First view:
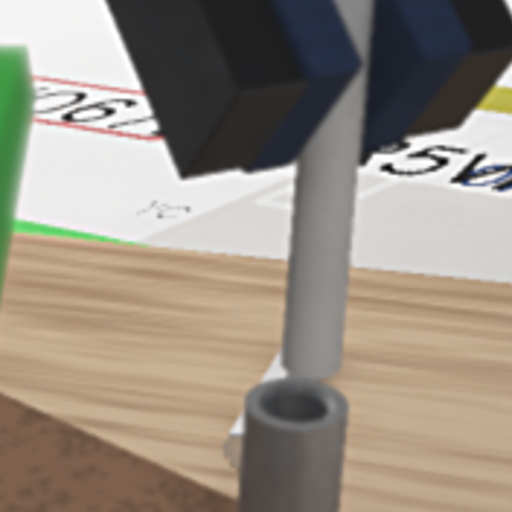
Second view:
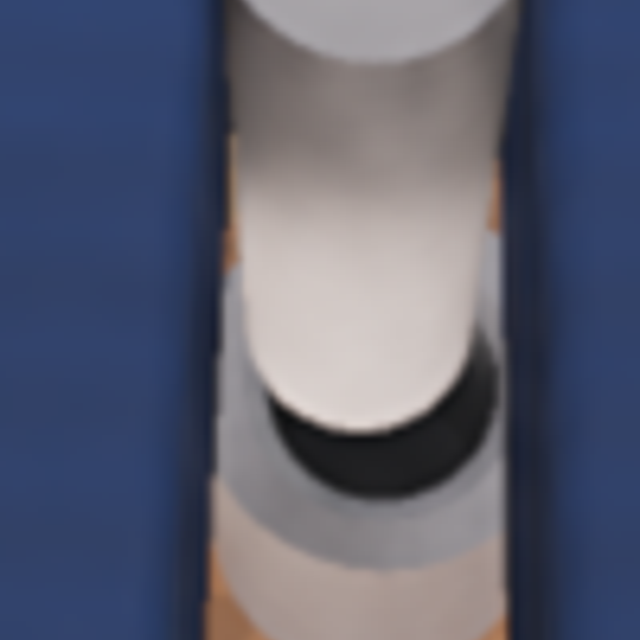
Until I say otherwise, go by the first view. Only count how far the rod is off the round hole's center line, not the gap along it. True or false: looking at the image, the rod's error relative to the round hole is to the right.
True
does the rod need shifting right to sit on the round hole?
no
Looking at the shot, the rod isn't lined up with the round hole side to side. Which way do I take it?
Left
